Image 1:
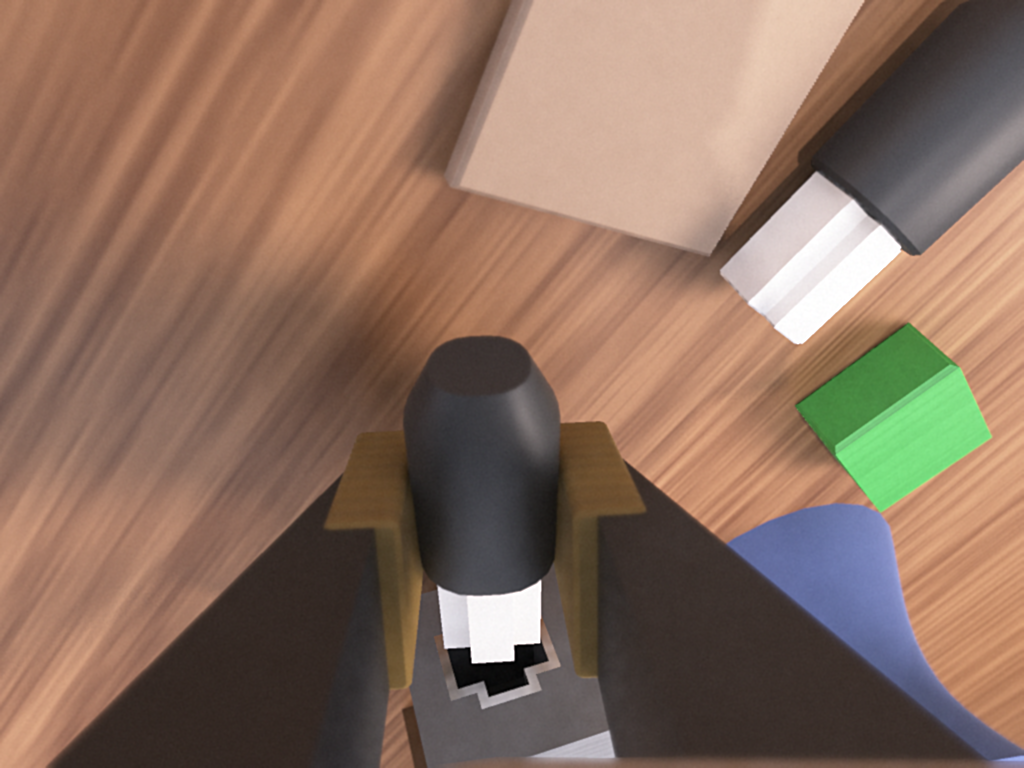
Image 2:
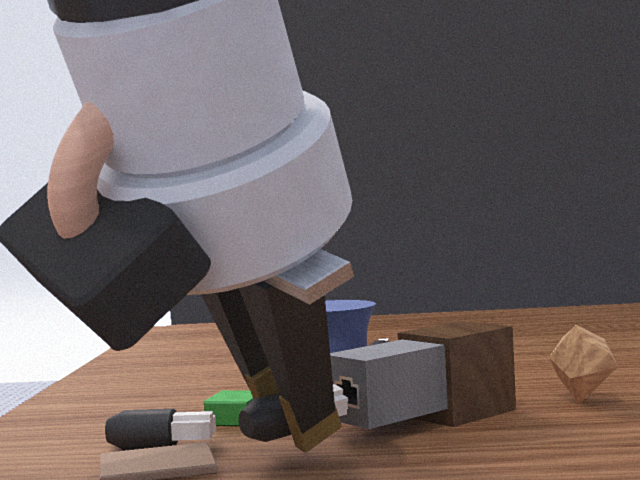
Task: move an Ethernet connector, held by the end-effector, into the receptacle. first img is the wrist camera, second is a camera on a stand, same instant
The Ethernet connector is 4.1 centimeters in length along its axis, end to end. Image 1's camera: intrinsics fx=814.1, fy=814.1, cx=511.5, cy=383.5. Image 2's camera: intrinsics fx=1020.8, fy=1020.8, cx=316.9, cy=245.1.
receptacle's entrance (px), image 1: [496, 651]
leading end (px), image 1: [491, 623]
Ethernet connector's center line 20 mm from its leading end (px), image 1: [486, 515]
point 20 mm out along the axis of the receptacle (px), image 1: [486, 556]
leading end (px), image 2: [338, 400]
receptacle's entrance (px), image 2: [346, 394]
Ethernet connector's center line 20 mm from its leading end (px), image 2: [294, 411]
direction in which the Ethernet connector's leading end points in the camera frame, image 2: [0.80, -0.12, 0.58]
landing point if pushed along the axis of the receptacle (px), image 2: [347, 398]
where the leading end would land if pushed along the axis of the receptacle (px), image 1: [493, 642]
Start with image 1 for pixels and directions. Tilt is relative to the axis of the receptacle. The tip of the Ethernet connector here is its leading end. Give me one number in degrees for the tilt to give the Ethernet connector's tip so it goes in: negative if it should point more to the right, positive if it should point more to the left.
-2°
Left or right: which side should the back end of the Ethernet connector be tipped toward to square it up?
Left
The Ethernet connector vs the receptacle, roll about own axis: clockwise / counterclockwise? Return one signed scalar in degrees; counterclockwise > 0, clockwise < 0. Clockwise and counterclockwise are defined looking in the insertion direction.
-14
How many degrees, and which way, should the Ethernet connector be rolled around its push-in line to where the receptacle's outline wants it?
14° counterclockwise.
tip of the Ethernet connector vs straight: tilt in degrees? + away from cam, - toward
-3°
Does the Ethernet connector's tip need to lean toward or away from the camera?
It needs to lean away from the camera.
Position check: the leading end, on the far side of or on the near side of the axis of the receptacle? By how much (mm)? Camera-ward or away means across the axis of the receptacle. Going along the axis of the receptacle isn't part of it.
1 mm to the far side
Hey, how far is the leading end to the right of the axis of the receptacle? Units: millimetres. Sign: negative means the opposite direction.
0
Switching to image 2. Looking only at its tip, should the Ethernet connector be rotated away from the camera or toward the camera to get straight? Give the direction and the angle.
Away from the camera, 3°
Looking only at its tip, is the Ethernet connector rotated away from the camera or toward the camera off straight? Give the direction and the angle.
Toward the camera, 3°
